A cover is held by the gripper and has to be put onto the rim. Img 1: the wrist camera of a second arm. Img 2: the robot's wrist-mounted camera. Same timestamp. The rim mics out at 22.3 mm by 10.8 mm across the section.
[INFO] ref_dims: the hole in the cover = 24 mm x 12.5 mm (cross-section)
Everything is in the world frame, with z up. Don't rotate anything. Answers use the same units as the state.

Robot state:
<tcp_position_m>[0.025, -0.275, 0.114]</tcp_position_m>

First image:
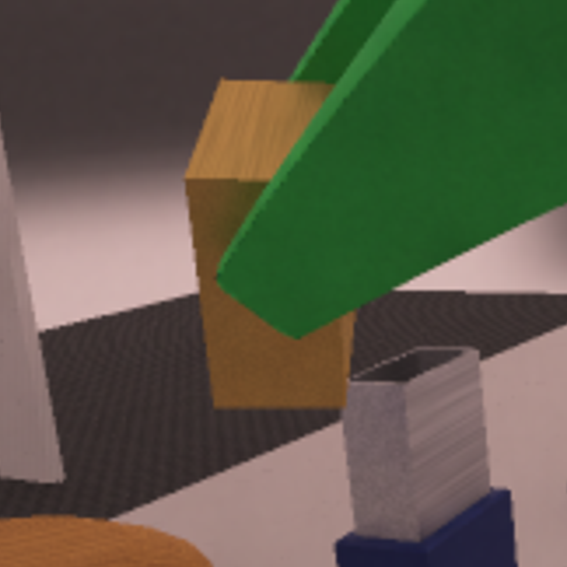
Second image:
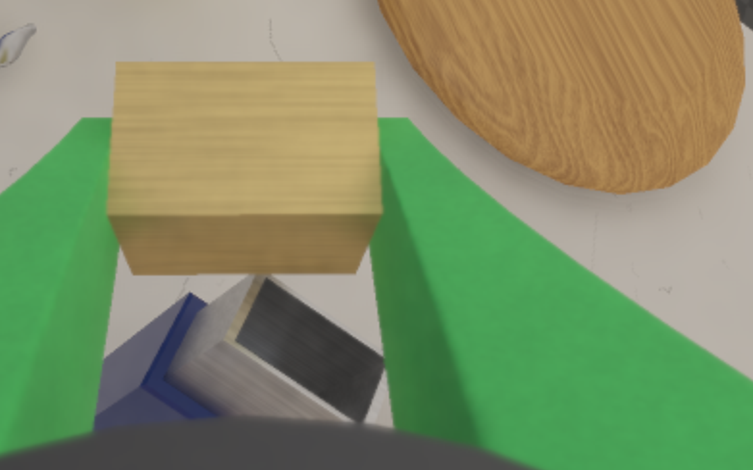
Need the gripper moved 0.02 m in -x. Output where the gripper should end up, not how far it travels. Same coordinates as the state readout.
[0.005, -0.275, 0.114]
